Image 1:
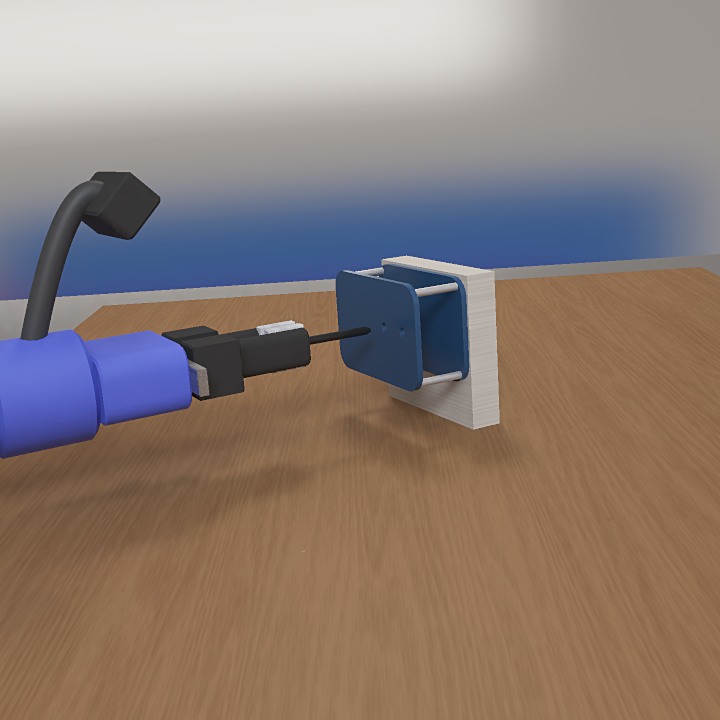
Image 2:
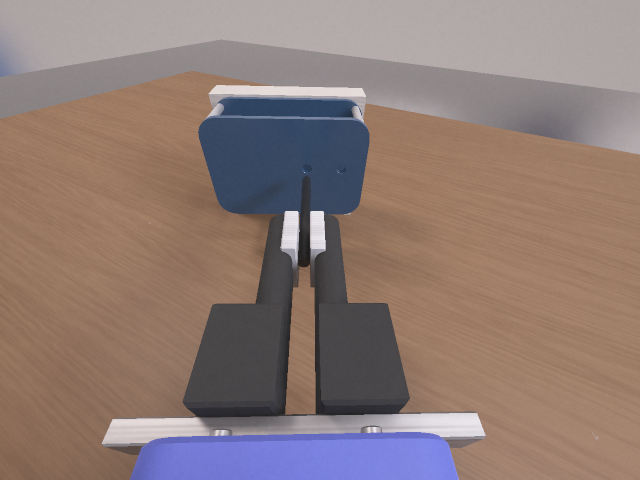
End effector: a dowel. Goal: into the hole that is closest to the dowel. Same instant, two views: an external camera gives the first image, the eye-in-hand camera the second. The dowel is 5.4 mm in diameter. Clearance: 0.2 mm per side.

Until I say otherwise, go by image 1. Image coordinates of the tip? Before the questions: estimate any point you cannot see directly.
x=369, y=329
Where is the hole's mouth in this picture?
x=384, y=327
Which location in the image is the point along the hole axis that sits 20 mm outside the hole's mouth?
x=356, y=332
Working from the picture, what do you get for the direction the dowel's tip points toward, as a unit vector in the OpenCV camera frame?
[0.87, -0.17, 0.46]
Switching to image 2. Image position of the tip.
x=306, y=177
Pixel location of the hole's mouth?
x=306, y=168
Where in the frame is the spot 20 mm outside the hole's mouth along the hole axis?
x=306, y=185
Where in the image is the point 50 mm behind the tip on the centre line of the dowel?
x=304, y=230
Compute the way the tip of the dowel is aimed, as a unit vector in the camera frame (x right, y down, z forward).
[-0.02, -0.70, 0.71]
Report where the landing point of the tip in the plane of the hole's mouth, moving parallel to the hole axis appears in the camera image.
x=306, y=168
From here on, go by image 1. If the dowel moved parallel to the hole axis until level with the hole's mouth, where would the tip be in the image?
x=384, y=327
